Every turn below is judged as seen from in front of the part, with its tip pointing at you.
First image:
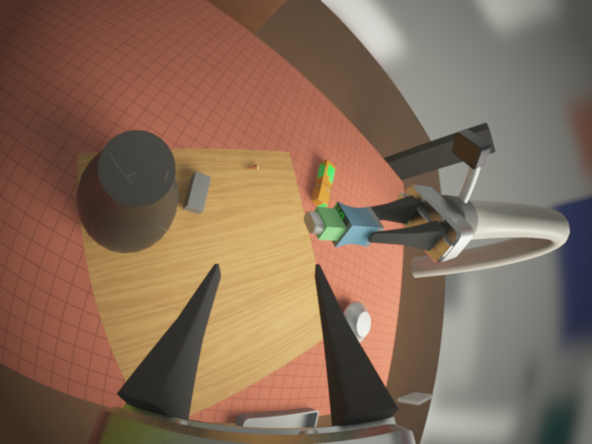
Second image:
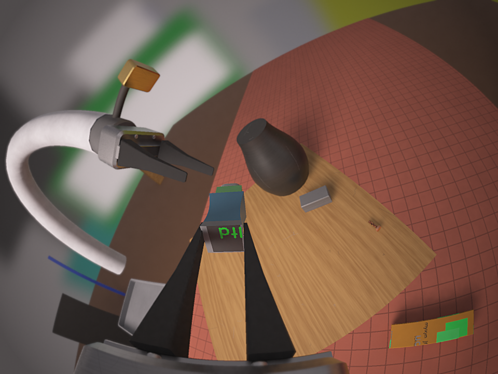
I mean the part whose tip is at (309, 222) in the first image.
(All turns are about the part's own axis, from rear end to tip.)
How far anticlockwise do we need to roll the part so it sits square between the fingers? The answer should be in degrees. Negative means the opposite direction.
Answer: 5

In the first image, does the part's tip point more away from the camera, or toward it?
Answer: Toward
